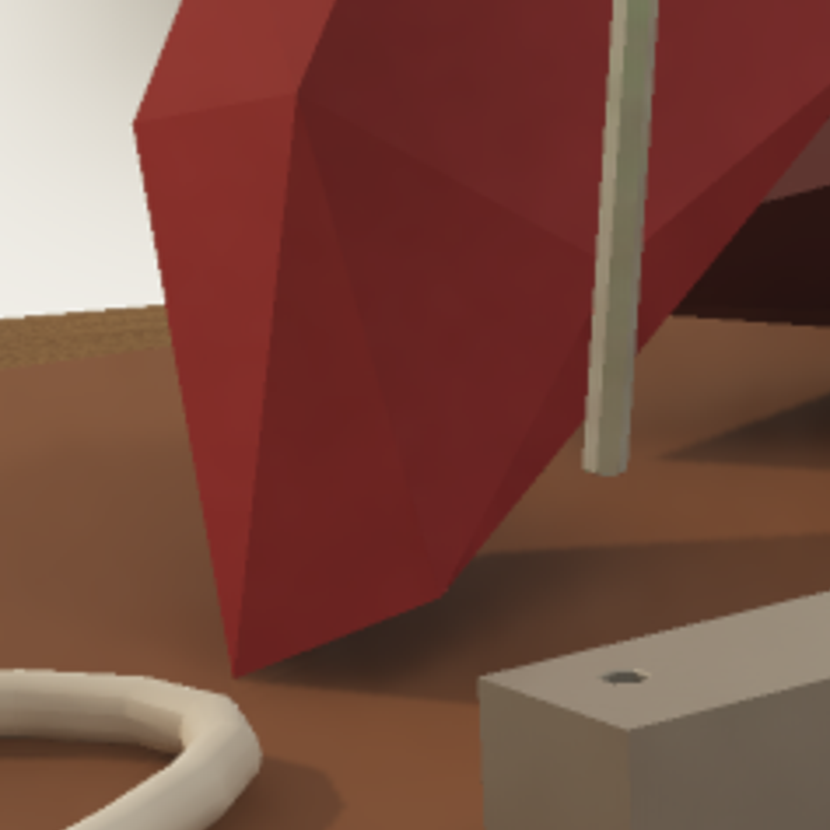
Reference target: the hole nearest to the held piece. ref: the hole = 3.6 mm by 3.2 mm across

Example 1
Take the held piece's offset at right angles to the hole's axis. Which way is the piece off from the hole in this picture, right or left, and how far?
Left, 0.9 mm

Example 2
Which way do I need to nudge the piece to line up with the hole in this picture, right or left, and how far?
Right, 0.9 mm

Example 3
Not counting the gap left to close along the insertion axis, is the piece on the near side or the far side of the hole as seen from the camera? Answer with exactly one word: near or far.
near

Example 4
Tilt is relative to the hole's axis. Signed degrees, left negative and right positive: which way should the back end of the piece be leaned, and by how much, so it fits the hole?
-5.7°

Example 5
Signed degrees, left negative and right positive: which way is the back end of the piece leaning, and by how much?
+5.7°

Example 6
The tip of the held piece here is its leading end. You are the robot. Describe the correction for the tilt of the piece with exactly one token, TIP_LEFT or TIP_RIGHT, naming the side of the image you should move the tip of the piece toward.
TIP_RIGHT
